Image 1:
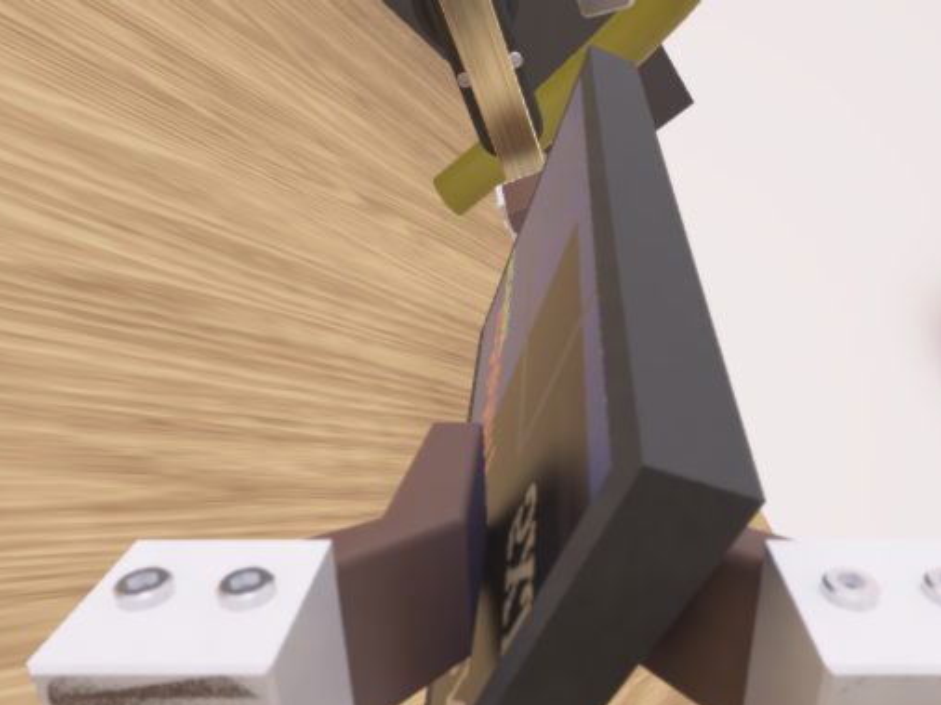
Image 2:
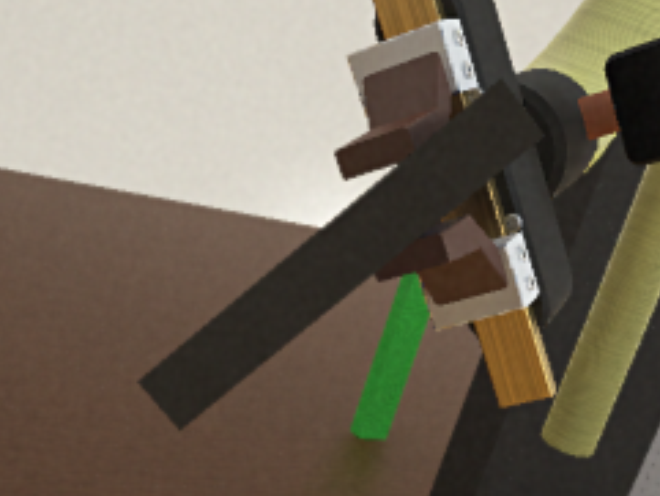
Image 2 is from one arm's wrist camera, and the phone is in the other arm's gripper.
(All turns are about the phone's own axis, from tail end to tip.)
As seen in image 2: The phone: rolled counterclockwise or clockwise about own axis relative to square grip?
counterclockwise
